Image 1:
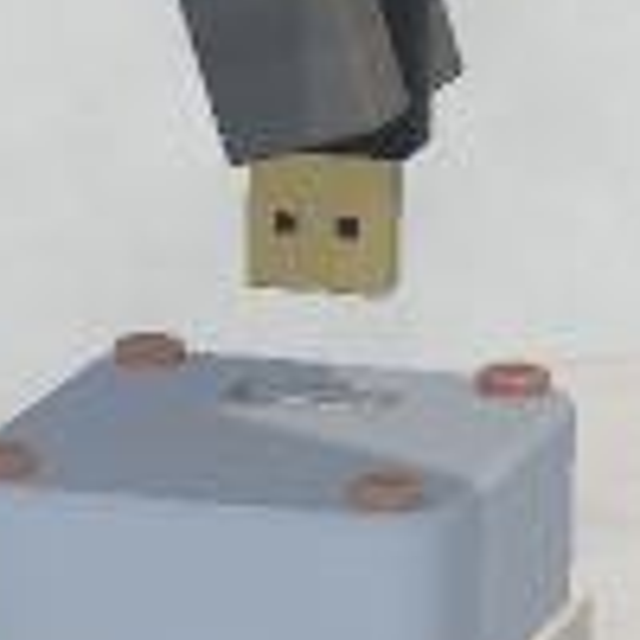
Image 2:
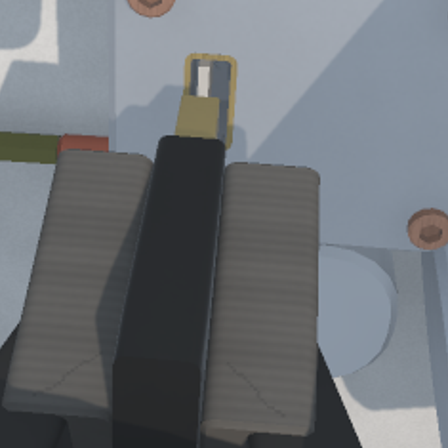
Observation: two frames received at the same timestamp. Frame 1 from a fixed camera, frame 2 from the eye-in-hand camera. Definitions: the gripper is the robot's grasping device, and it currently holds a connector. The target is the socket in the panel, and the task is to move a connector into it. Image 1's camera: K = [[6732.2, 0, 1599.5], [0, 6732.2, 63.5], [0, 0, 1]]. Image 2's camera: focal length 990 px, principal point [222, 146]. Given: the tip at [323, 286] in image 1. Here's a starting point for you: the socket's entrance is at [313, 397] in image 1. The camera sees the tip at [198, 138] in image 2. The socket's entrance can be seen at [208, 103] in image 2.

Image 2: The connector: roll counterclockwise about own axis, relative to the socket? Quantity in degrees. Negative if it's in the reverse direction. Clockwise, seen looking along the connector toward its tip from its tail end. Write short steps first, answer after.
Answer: Across its tip, its midline runs from [179, 137] to [217, 140]
Matched to the socket, that would run from [179, 137] to [217, 140]
So it's rolled about 0°
=> 0
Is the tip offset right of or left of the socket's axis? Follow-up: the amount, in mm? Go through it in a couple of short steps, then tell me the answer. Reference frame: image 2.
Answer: Tip at [198, 138], socket at [208, 103]
Gap along the axis ≈ 9.4 mm
Pushed straight in, it lands at [204, 100]
Its miss has a component of 4.9 px left
Scale that way ≈ 7.84 px/mm
Offset = 4.9 / 7.84 = 0.6 mm
=> 0.6 mm left
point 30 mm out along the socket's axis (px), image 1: [321, 45]
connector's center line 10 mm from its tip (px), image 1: [325, 169]
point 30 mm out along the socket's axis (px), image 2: [188, 249]
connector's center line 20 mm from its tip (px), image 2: [183, 242]
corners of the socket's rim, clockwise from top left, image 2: [191, 58], [231, 61], [225, 146], [187, 143]
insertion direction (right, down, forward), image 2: [0.06, -0.54, 0.84]
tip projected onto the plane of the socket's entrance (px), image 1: [320, 395]
